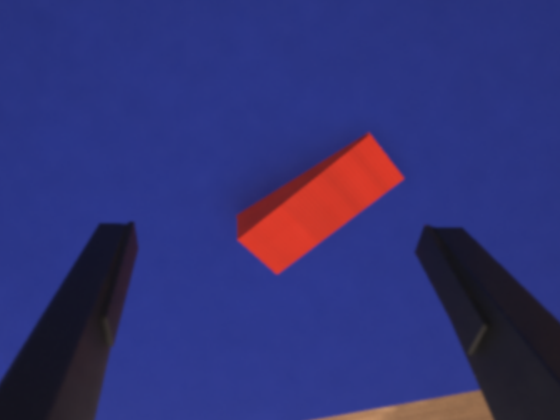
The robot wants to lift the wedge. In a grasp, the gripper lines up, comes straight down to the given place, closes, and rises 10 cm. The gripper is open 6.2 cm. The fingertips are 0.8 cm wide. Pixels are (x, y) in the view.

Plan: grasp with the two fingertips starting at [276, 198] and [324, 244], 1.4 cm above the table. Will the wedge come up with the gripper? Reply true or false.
true
